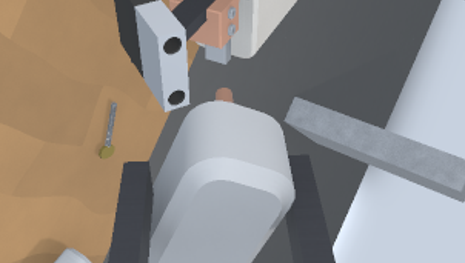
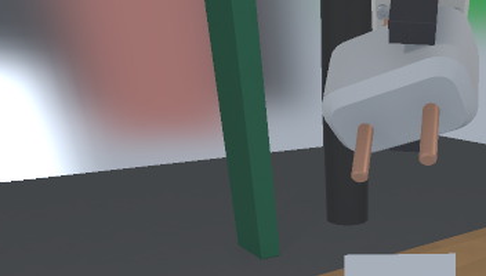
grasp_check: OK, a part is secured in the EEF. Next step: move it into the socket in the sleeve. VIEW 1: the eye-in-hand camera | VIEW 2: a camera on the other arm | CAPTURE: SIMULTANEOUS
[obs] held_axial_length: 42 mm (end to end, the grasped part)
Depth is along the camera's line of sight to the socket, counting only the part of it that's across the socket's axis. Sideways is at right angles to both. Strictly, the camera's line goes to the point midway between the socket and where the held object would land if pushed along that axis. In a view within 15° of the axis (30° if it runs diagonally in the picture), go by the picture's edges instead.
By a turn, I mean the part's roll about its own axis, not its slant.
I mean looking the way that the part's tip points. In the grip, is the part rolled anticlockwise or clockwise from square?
clockwise
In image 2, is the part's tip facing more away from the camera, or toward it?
toward
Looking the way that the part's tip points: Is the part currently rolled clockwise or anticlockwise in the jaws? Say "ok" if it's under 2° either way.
clockwise
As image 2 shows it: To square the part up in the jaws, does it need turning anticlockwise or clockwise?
clockwise
